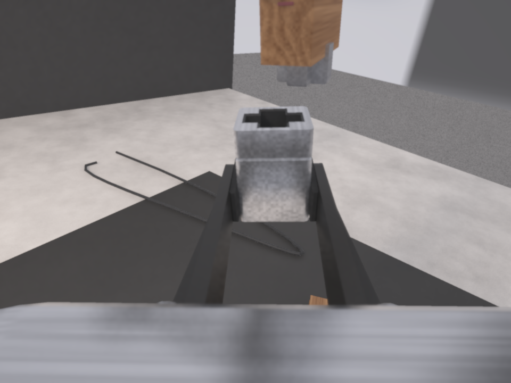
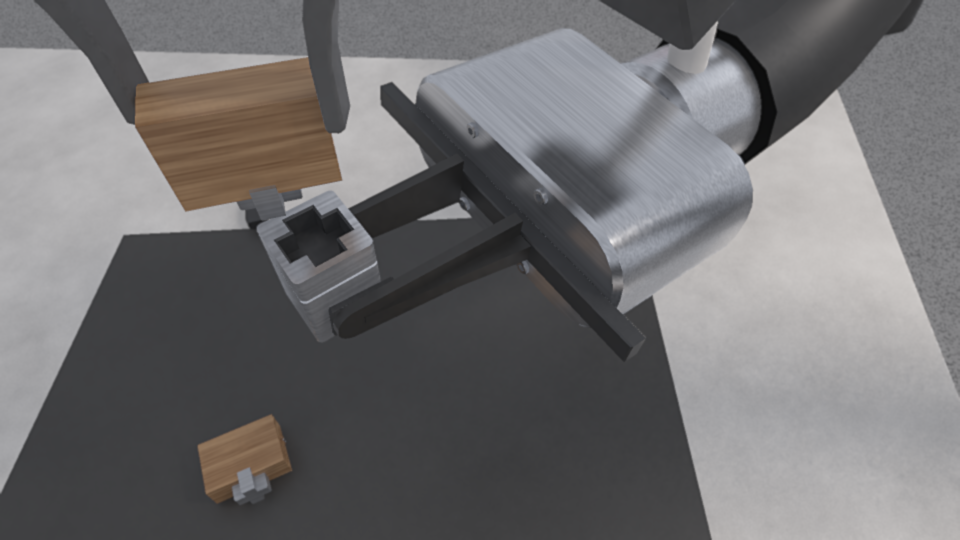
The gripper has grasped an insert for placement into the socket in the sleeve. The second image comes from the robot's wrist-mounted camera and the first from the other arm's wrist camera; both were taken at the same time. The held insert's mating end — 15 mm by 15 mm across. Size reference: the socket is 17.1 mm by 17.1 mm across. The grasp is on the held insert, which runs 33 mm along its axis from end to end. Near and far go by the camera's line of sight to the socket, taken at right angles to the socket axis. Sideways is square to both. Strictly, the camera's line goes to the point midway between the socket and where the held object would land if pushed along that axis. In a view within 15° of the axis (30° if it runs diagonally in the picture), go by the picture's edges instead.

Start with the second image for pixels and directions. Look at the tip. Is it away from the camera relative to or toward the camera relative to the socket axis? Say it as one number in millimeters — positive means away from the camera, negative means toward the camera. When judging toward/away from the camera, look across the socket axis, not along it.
8

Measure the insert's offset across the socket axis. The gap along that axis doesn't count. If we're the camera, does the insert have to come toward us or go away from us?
toward us

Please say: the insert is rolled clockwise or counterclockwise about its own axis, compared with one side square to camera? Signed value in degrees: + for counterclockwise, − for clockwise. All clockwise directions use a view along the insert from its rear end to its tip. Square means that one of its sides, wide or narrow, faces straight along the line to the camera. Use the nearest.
-10

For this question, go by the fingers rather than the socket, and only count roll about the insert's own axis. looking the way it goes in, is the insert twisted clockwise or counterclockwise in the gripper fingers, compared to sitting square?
counterclockwise

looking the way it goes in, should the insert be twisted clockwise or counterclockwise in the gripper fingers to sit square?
clockwise

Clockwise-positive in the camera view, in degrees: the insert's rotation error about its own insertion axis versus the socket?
20°

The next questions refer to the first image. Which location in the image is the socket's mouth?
(273, 117)

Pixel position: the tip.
(303, 81)

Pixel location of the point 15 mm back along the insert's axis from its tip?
(305, 24)

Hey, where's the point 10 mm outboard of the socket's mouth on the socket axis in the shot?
(272, 83)

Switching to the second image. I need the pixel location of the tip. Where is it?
(271, 196)

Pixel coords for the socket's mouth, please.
(314, 234)

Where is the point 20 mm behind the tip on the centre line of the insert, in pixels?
(247, 136)

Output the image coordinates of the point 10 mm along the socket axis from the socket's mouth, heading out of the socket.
(305, 209)

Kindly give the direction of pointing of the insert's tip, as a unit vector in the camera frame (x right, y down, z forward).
[-0.02, 0.56, 0.83]

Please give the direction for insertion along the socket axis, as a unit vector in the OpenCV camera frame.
[-0.02, 0.56, 0.83]

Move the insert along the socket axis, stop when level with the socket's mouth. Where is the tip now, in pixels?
(280, 220)

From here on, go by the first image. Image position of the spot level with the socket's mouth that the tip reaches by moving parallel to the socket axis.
(302, 112)
